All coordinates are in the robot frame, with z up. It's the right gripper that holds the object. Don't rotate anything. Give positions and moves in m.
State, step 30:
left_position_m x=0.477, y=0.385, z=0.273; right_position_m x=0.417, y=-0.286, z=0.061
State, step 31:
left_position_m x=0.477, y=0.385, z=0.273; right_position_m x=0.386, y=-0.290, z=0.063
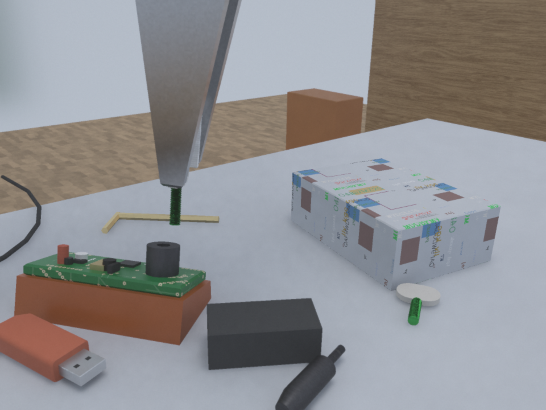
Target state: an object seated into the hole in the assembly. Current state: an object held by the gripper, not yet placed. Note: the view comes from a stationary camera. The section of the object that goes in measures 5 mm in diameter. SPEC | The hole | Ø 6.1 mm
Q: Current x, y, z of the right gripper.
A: x=0.386, y=-0.290, z=0.063
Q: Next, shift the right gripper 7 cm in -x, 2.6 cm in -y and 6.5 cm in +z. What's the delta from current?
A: x=-0.070, y=-0.026, z=0.065
